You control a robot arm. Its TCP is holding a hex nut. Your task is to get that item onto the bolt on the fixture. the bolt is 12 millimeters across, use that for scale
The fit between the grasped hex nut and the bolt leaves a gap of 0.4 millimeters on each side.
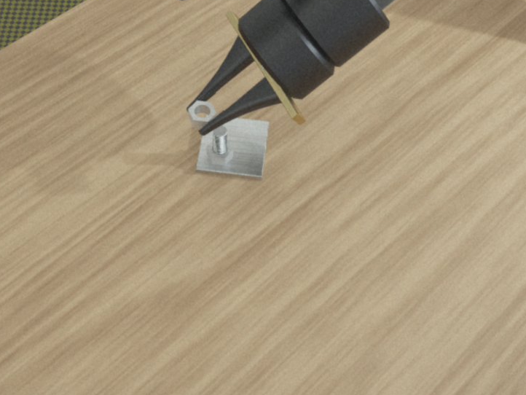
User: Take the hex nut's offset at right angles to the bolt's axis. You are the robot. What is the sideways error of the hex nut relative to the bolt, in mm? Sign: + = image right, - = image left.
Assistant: -14.3 mm

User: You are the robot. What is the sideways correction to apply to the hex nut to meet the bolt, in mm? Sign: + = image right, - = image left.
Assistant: +14.3 mm

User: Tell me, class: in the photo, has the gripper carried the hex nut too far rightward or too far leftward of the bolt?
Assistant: It has carried it too far leftward.

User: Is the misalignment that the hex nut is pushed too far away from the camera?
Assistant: Yes

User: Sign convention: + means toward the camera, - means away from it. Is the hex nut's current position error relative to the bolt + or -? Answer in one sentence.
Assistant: The error is -.

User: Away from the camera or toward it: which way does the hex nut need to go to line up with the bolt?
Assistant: toward
